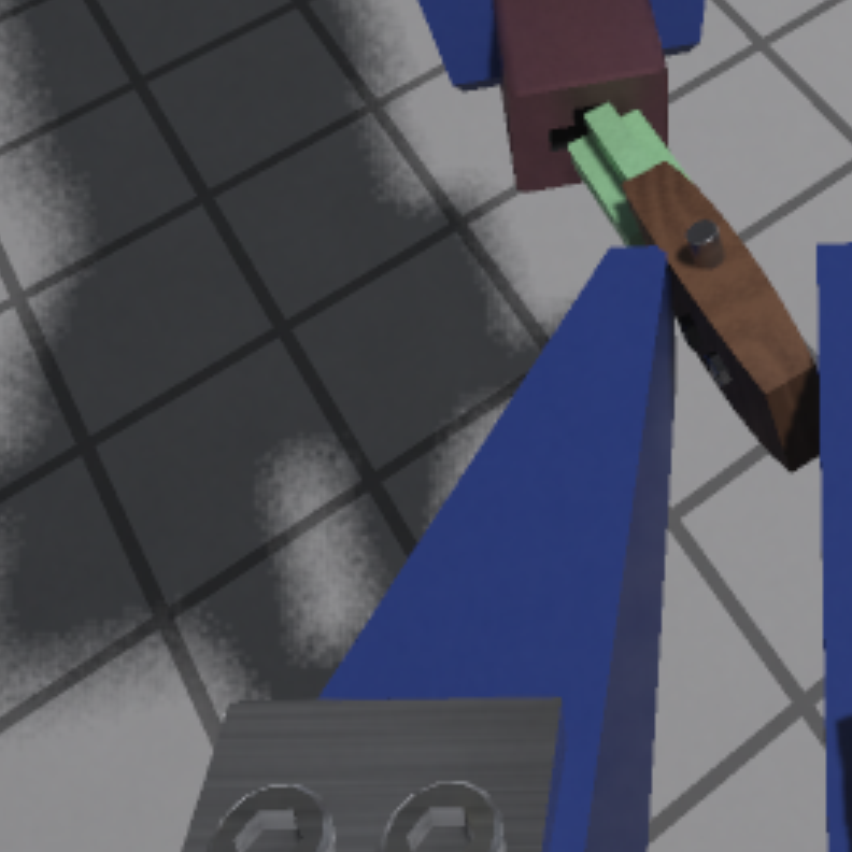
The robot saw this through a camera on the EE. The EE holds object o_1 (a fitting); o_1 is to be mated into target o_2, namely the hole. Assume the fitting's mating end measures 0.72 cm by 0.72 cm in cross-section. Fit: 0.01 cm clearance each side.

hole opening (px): [591, 133]
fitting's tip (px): [605, 136]
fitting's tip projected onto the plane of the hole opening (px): [603, 126]
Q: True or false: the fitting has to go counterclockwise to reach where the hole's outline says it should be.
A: False.
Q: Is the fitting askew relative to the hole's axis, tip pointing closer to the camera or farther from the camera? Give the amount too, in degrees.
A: 14° farther
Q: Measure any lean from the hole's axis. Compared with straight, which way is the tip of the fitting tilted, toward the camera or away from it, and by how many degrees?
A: Away from the camera, 14°
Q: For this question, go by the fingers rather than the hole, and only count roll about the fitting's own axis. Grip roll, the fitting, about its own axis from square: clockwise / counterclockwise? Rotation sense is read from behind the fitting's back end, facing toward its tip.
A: counterclockwise
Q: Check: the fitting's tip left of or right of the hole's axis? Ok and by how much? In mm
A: 1.2 mm right
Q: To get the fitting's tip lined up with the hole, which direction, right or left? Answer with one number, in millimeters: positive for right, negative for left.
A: -1.2
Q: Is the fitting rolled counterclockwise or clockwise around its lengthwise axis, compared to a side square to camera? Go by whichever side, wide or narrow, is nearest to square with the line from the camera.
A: clockwise
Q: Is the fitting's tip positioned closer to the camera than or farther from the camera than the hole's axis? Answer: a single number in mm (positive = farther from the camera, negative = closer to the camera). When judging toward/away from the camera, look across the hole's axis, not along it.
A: -0.7
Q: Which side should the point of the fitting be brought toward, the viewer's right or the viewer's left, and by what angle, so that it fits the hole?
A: The viewer's right, 14°
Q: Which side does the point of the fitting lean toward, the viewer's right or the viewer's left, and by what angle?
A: The viewer's left, 14°
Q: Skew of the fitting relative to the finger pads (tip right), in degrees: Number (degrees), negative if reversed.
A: -27
